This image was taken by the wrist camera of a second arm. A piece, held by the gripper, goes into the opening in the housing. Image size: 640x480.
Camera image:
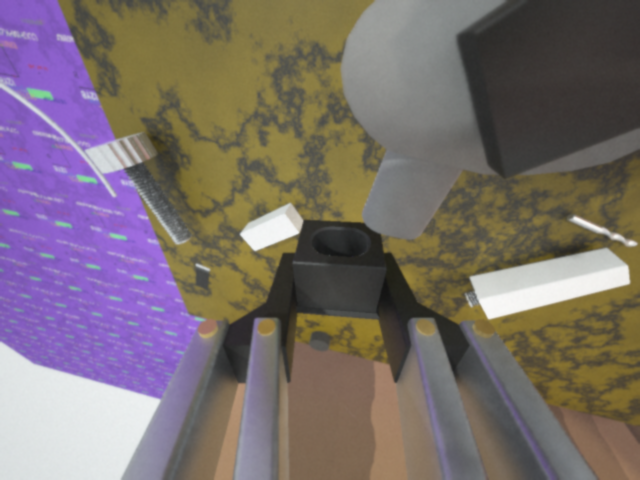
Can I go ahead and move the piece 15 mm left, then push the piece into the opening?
No. Tilt the piece's tail end 12 deg left, pivoting on its tip. Then make that move, and guide it straight in.
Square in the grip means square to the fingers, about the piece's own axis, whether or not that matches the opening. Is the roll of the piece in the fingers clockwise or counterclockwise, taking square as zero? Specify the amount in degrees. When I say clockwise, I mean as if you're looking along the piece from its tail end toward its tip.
Counterclockwise, 1 deg
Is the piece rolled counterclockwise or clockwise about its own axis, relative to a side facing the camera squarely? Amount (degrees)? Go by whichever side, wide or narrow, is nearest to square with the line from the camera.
Counterclockwise, 22 deg
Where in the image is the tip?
(390, 223)
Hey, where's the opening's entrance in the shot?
(340, 240)
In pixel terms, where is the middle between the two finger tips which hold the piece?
(440, 95)
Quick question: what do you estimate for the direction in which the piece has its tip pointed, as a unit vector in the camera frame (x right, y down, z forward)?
[-0.20, 0.72, 0.66]
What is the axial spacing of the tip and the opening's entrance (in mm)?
10 mm
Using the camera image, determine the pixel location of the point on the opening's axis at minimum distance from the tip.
(341, 217)
